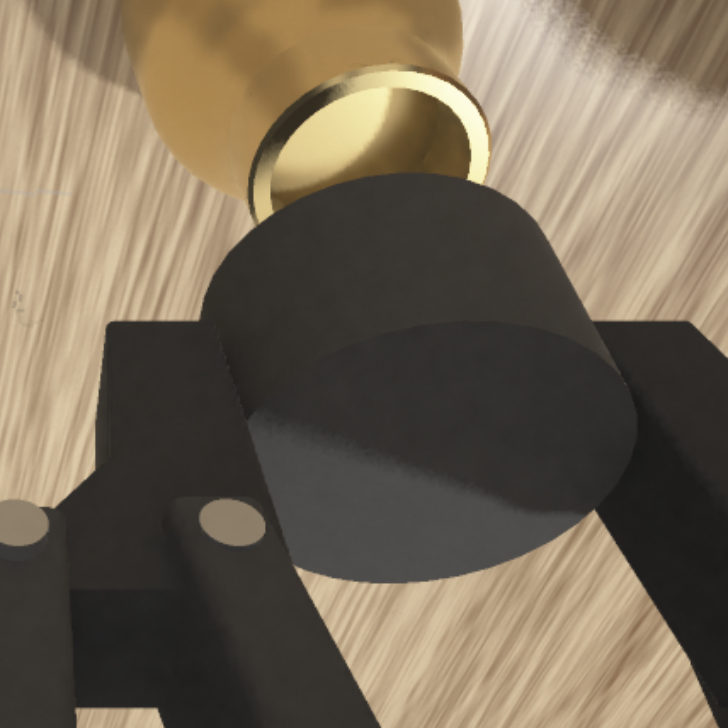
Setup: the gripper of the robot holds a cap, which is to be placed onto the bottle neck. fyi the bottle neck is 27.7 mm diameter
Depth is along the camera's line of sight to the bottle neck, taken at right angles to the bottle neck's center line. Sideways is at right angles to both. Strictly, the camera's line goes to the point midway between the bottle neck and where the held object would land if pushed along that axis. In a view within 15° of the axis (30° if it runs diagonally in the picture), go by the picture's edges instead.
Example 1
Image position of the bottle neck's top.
x=369, y=177

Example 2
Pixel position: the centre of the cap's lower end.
x=372, y=311

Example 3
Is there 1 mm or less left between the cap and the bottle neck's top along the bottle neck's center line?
No

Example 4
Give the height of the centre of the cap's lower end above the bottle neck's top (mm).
27.6 mm

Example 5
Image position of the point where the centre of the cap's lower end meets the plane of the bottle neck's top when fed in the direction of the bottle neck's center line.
x=300, y=171

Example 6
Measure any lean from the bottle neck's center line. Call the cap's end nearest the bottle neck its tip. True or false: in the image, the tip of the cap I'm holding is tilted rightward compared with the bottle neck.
True

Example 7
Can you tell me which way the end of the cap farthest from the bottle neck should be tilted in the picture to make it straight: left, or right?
Right

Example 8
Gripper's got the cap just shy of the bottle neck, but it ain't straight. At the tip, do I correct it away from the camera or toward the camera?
Away

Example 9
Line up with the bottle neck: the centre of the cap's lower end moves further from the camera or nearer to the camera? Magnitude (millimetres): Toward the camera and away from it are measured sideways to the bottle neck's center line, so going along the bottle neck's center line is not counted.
Further, 5.3 mm

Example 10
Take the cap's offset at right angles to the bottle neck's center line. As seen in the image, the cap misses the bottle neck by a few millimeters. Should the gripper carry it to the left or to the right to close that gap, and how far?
To the right, 6.3 mm

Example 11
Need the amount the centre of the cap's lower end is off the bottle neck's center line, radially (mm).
8.2 mm
